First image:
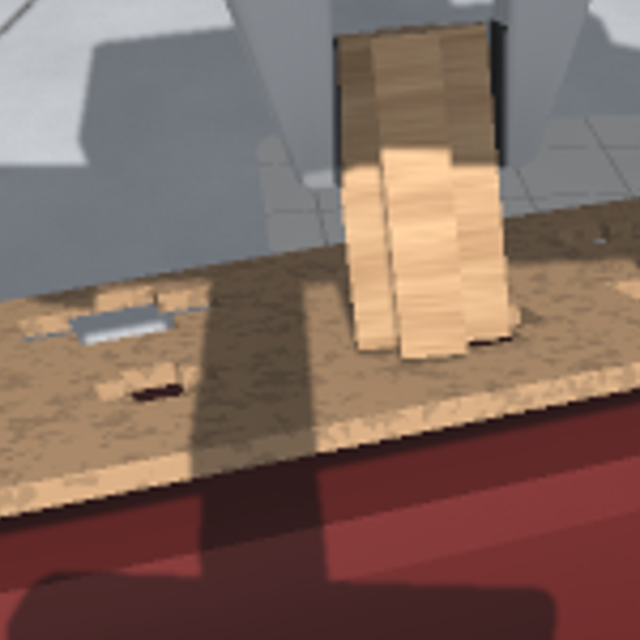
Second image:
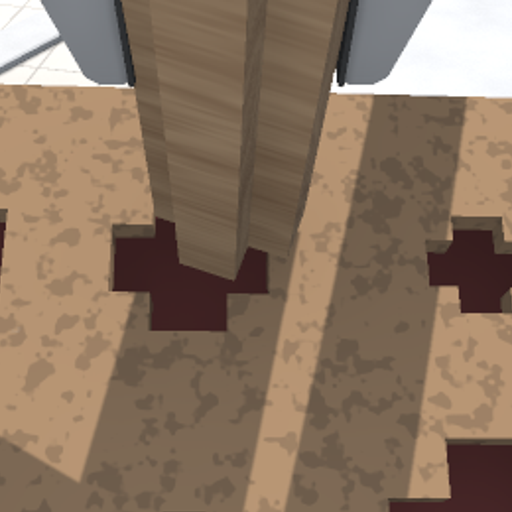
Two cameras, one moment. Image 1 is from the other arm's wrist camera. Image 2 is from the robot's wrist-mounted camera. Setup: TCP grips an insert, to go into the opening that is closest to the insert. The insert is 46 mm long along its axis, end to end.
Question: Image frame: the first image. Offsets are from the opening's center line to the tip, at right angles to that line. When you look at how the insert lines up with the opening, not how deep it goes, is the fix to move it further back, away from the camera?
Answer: Yes
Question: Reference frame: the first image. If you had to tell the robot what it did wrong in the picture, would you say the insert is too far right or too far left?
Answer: I'd say it's too far left.
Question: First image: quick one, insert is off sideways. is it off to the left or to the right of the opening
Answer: to the left
